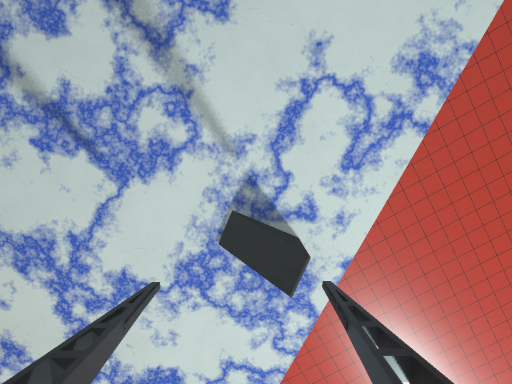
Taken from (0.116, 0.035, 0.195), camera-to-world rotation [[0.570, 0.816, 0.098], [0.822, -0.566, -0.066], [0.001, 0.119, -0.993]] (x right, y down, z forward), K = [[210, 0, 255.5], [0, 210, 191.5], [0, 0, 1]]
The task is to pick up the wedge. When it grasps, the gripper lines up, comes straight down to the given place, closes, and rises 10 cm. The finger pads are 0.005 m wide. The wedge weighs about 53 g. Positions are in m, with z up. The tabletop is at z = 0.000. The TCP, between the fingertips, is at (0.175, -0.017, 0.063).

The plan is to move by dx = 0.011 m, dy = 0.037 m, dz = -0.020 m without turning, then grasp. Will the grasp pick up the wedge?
No
